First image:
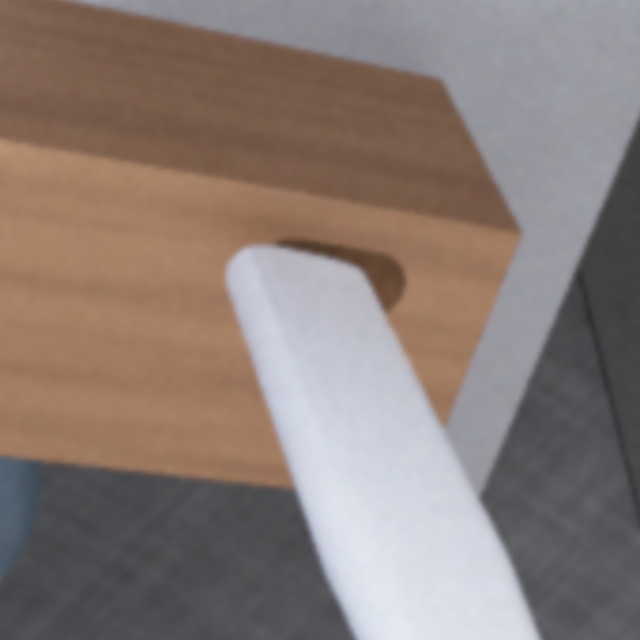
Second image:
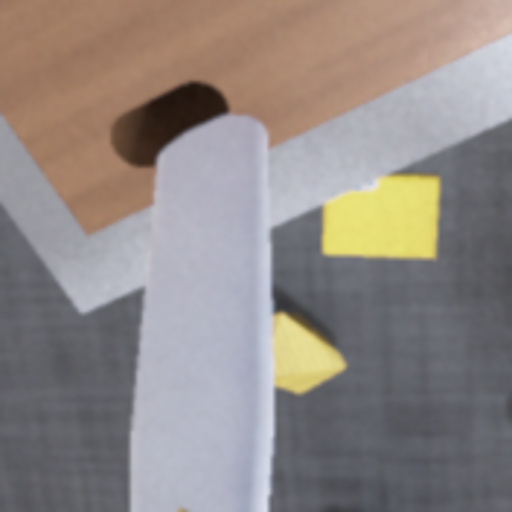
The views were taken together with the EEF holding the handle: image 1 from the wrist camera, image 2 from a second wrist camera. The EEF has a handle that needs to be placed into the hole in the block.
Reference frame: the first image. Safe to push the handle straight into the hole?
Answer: No. Swing the handle's rear end 3 degrees left and 7 degrees away from the camera, pivoting on its leading end. Twist it 3 degrees counterclockwise, as seen from its rear end. Move the handle 3.4 mm right and 5.4 mm away from the camera. Then slide it straight in.
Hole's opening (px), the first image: (328, 280)
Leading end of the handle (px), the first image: (291, 268)
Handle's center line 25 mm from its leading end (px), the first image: (338, 377)
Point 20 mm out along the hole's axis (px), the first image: (364, 385)
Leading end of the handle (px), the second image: (212, 135)
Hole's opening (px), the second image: (169, 125)
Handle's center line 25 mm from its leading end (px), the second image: (208, 243)
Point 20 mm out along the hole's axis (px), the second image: (148, 193)
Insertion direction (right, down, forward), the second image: [0.13, -0.47, 0.87]
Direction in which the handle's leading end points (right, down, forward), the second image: [0.05, -0.56, 0.83]
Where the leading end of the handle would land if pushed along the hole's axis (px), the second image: (215, 124)
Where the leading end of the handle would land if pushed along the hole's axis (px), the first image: (286, 250)

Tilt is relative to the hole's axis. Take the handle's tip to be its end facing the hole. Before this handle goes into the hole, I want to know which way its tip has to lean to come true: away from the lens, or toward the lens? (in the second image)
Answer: Away from the lens

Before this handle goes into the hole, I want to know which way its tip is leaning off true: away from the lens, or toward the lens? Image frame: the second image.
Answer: Toward the lens
